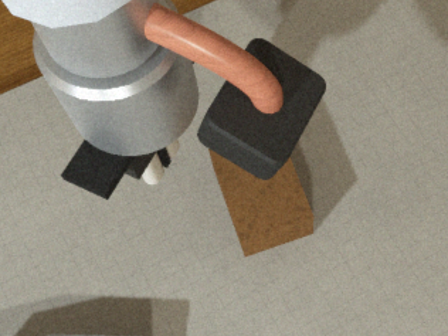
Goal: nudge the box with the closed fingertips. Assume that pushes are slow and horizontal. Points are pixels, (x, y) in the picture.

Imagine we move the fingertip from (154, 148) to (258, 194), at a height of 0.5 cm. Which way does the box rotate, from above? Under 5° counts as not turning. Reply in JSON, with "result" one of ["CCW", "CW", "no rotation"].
{"result": "CW"}
